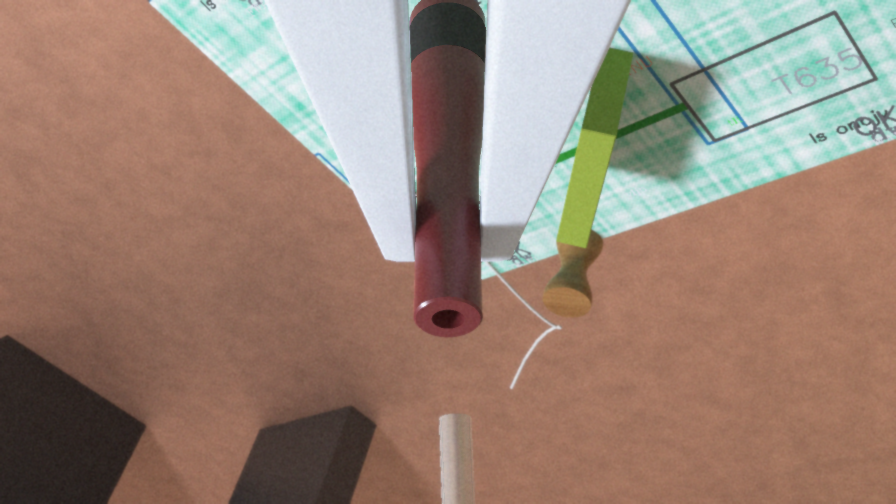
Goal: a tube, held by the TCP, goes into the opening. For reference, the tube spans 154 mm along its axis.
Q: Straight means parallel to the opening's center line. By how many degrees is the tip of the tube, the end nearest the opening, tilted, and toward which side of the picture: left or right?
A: 1.9° to the left
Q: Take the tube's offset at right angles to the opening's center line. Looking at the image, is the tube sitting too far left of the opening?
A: No
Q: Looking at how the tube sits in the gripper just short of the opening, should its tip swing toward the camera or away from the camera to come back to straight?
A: Its tip should swing 12.1° away from the camera.
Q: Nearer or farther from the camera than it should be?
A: nearer
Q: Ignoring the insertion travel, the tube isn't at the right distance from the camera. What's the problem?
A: It's too close to the camera.
